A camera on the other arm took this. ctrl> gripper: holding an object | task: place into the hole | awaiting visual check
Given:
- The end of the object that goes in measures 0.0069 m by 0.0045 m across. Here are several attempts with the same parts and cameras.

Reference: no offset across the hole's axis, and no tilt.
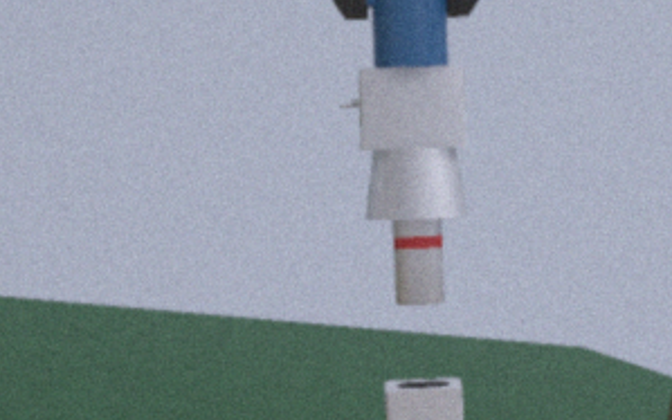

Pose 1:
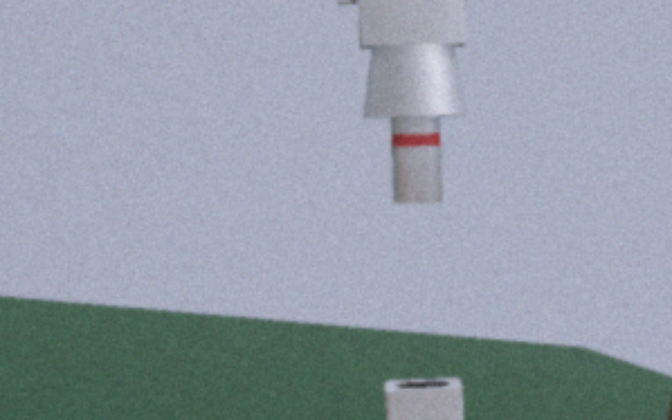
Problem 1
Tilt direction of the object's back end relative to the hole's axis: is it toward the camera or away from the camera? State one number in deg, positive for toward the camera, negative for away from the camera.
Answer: 0
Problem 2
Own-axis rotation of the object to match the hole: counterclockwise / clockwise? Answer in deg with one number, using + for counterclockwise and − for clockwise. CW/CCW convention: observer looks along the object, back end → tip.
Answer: 0
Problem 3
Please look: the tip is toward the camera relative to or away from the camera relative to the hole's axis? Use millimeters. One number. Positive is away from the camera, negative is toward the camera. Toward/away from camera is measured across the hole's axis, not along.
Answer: -0.1
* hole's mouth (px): (423, 384)
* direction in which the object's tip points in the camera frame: [0.03, 1.00, 0.07]

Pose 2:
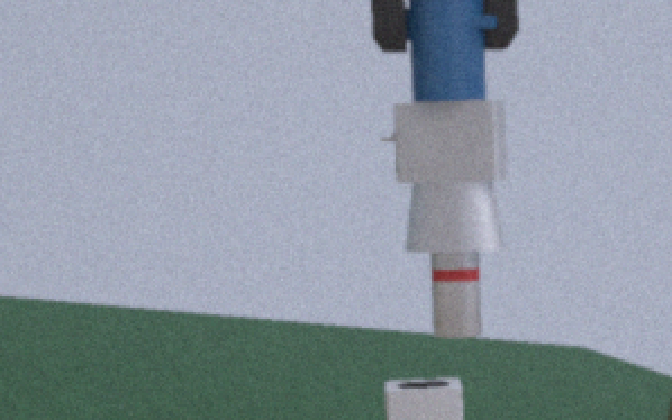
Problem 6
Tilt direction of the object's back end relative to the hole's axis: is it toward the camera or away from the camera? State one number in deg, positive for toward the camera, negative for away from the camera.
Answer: 0
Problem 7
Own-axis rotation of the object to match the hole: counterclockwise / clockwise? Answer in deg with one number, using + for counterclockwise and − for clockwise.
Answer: 17
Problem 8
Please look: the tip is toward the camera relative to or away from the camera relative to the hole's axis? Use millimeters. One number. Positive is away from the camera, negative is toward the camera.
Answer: 0.2
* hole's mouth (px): (423, 384)
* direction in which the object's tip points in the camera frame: [0.03, 1.00, 0.07]

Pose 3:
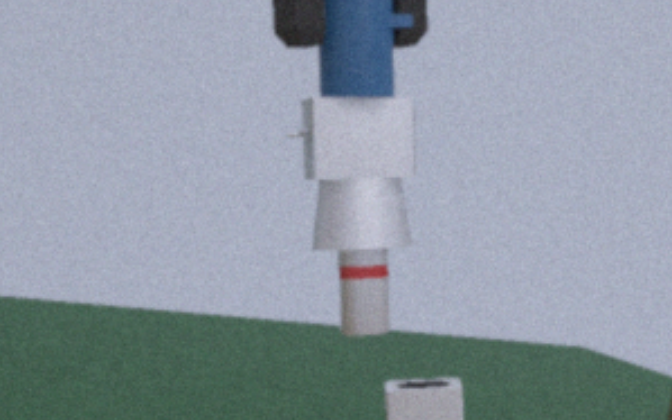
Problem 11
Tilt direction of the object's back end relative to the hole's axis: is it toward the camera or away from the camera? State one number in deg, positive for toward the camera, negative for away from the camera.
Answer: -1
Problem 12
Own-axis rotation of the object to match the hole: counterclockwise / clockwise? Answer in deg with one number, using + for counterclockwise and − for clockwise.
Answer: -17
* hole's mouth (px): (423, 384)
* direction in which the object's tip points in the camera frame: [0.03, 1.00, 0.06]

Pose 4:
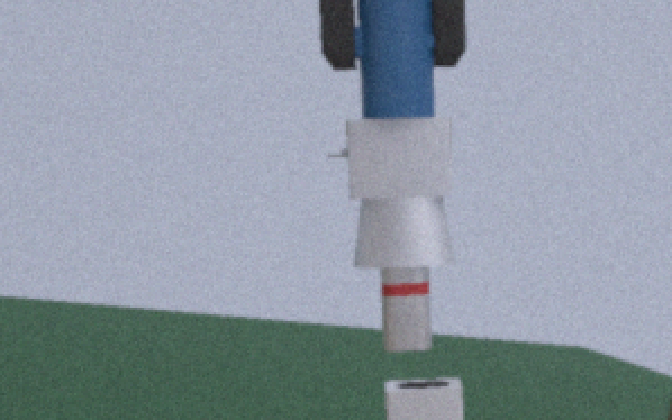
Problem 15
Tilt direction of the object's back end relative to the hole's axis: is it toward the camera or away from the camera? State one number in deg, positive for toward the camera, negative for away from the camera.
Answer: 0
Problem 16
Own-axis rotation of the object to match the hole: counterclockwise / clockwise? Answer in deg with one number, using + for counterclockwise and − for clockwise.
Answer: 0
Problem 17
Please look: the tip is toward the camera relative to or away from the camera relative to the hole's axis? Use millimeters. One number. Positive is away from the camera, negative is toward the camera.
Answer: 3.1
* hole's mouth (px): (423, 384)
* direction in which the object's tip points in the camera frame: [0.03, 1.00, 0.07]

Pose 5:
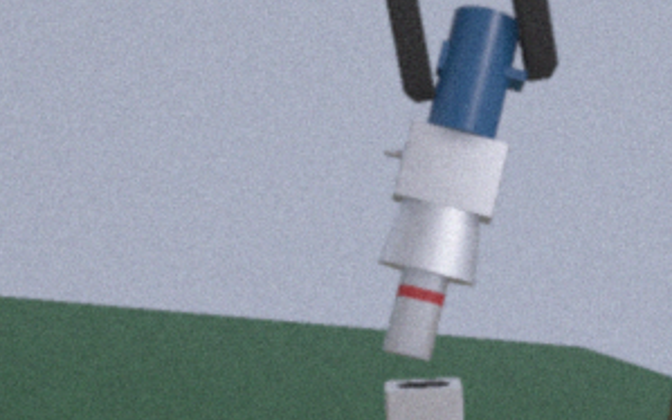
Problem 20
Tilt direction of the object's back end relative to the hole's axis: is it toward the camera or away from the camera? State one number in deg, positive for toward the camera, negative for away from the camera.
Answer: -13
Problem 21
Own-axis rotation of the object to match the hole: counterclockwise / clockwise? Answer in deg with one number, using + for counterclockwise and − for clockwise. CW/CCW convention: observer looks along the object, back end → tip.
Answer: 0
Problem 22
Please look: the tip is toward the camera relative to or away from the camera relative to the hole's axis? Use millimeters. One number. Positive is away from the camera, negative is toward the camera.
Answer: 1.0
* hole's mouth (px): (423, 384)
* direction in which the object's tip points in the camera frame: [-0.23, 0.96, -0.18]

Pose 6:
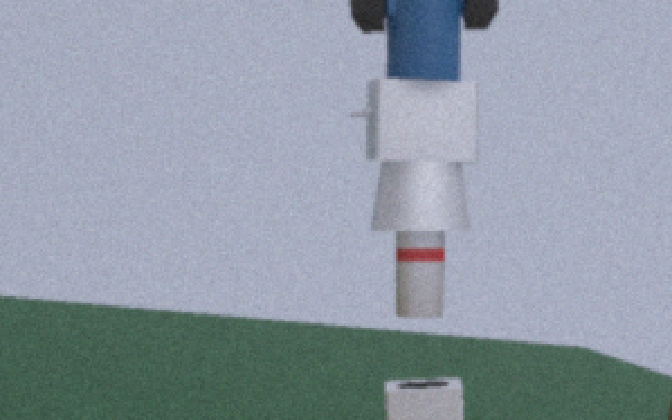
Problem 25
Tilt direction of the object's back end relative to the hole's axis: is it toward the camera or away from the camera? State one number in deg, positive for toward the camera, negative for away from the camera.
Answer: -1
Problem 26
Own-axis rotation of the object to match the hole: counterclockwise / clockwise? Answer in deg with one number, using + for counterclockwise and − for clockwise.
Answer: -15
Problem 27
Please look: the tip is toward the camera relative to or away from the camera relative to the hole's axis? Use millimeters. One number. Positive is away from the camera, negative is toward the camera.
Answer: -0.1
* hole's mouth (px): (423, 384)
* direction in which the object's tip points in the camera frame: [-0.02, 1.00, 0.05]

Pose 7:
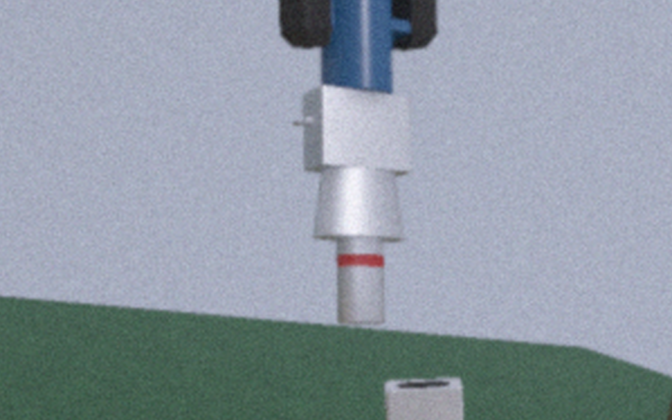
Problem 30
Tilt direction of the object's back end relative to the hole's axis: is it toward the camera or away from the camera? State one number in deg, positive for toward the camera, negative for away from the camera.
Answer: -11
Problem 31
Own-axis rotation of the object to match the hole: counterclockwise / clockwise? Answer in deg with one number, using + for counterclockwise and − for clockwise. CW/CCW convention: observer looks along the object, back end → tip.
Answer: -31
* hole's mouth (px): (423, 384)
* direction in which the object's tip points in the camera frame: [0.03, 0.99, -0.13]
